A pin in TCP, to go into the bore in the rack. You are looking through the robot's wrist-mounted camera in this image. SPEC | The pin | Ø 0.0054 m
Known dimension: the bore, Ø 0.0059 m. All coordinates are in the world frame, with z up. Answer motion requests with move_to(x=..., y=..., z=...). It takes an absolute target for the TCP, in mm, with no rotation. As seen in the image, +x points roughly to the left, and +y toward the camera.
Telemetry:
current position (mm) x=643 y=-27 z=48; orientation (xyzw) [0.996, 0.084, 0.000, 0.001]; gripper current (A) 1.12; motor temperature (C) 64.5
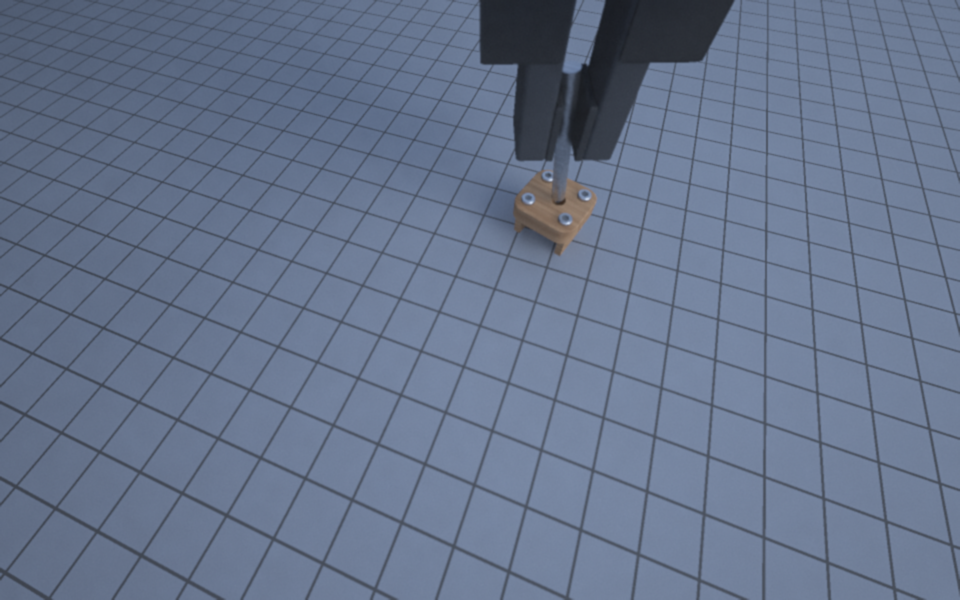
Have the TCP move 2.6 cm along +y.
move_to(x=643, y=-1, z=48)

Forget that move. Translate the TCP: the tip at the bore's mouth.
move_to(x=643, y=-28, z=48)
